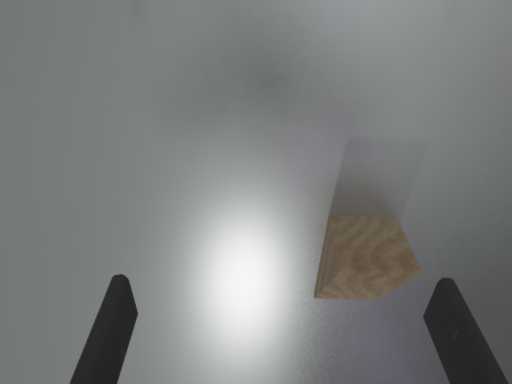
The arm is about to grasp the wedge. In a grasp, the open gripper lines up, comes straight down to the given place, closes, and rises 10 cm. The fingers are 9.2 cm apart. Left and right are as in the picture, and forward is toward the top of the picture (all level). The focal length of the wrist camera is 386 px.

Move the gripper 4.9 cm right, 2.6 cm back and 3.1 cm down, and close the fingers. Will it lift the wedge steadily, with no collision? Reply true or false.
true

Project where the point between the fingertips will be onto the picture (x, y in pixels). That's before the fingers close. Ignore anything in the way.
[392, 277]

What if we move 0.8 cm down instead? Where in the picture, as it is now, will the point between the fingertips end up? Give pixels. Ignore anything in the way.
[280, 275]

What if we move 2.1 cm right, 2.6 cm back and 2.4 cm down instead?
[328, 290]
